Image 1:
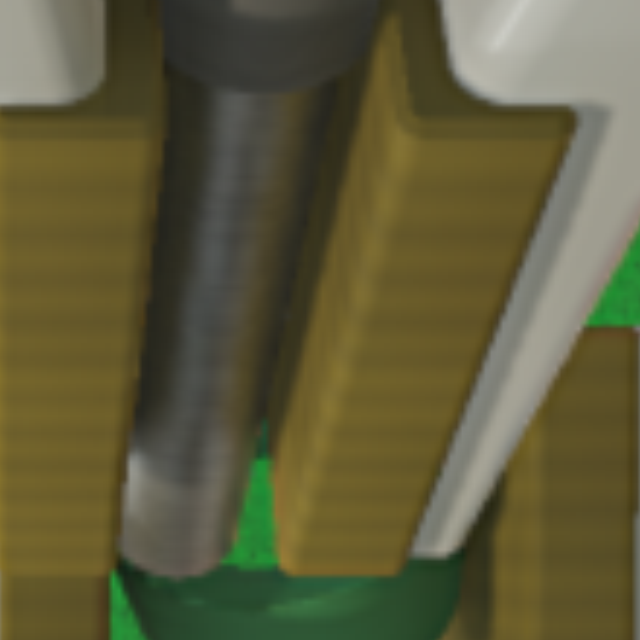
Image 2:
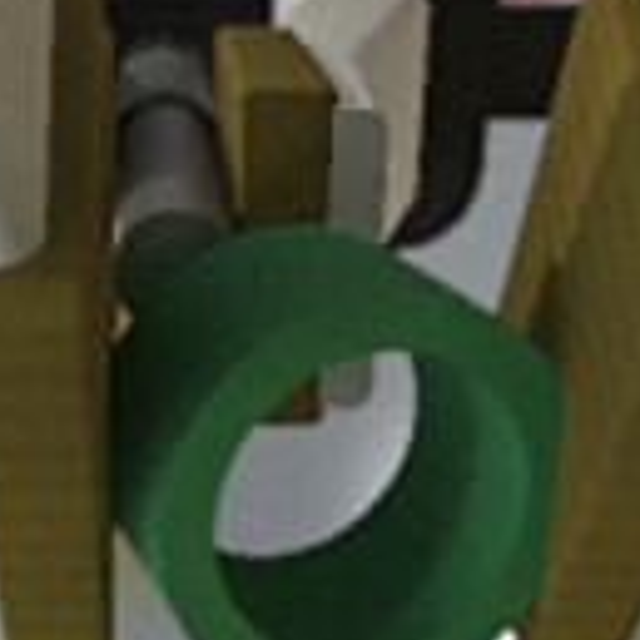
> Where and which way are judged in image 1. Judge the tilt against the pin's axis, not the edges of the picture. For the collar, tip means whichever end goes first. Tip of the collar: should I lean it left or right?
Right.
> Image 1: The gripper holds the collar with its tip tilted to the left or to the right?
The tip is tilted to the left.
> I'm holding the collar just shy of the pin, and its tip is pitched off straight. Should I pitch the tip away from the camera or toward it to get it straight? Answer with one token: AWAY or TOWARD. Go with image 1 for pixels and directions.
AWAY
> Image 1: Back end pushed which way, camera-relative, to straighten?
Toward the camera.
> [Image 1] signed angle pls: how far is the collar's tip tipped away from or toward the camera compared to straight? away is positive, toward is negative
-3°
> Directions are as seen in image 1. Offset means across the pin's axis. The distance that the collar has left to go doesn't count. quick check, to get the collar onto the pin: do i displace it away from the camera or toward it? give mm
toward the camera, 10.0 mm
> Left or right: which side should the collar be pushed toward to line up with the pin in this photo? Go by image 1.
left
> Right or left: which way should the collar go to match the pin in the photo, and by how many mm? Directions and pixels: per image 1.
Left, 4.9 mm
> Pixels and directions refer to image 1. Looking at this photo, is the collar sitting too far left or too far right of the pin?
It's sitting too far right.
